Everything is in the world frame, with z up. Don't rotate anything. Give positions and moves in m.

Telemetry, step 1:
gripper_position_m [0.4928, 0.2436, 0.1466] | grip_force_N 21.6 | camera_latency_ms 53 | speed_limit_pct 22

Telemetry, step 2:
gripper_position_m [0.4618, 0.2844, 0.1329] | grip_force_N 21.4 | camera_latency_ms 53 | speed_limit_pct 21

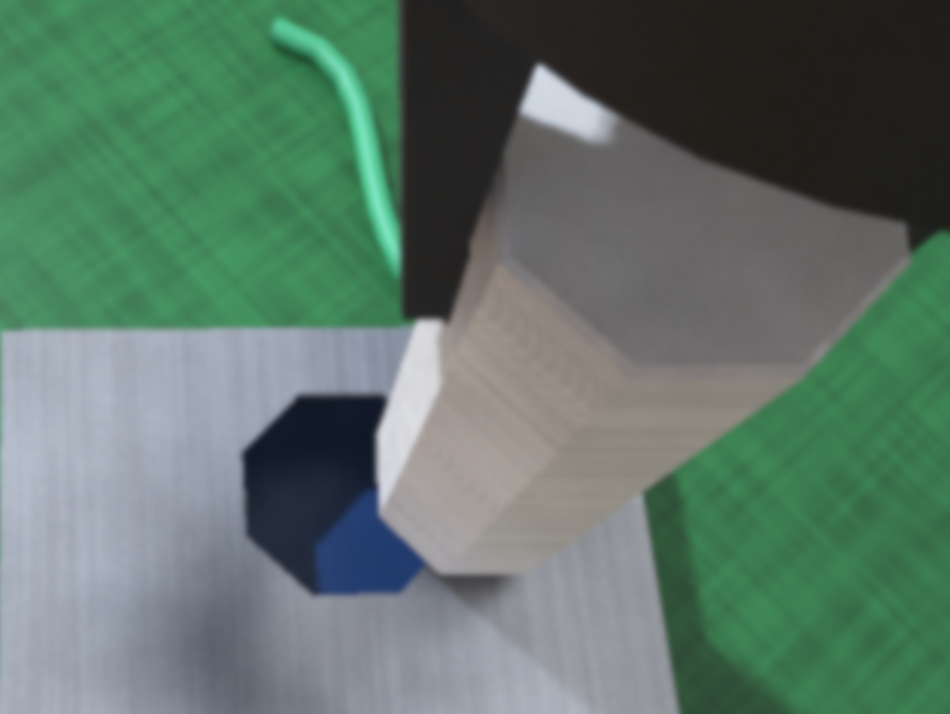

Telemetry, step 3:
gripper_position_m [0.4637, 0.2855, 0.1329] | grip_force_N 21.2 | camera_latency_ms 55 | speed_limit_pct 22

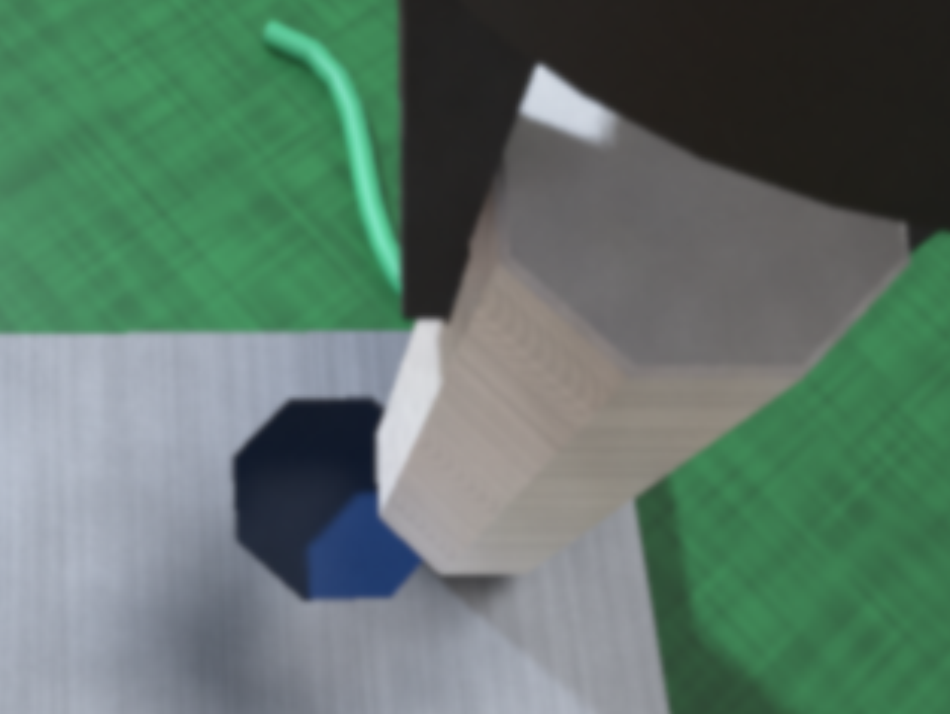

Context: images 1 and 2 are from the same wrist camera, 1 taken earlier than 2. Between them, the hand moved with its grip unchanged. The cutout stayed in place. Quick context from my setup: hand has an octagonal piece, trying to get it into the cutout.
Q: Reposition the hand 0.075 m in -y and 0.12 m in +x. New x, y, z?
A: [0.5837, 0.2105, 0.1329]
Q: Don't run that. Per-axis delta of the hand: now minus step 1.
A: [-0.0291, 0.0419, -0.0137]
